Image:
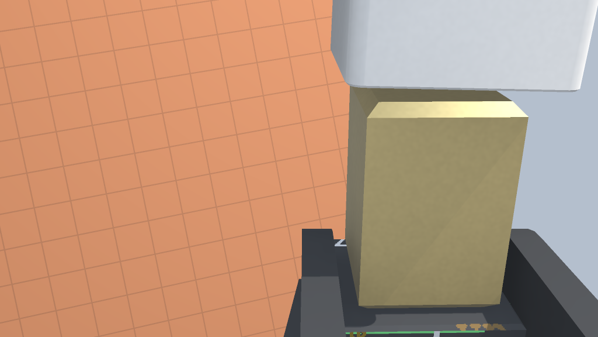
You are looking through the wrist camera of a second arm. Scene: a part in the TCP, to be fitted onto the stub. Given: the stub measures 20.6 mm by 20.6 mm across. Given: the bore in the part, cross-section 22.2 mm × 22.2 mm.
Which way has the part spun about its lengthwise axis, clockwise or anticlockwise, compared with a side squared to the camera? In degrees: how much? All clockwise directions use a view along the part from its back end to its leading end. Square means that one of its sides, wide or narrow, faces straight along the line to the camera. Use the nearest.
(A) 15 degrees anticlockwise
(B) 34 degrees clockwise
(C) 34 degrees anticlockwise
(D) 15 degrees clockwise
A
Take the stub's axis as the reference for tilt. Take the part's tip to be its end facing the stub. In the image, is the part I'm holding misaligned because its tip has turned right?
No
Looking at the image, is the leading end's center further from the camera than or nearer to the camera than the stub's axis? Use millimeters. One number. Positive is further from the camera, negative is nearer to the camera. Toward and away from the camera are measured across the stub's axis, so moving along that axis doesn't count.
-2
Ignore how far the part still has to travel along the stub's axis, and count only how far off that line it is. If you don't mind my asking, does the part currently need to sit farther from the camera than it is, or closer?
farther
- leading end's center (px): [436, 67]
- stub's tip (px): [429, 86]
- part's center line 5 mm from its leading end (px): [441, 29]
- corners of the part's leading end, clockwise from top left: [329, 48], [500, 52], [586, 93], [346, 88]
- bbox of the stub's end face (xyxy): [361, 74, 512, 101]
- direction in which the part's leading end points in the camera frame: [-0.03, 0.93, 0.36]
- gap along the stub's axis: 3 mm
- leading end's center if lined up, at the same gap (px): [431, 63]
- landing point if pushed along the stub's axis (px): [434, 90]
